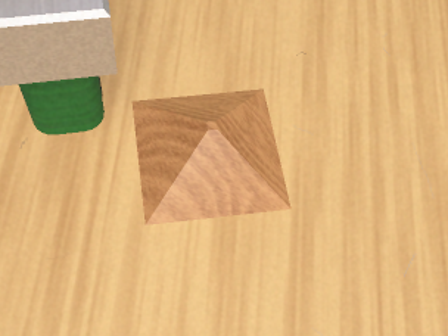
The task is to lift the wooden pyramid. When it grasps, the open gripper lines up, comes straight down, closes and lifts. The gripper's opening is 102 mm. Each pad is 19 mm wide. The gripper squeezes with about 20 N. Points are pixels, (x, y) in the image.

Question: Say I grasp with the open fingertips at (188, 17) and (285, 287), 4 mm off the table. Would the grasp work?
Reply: No
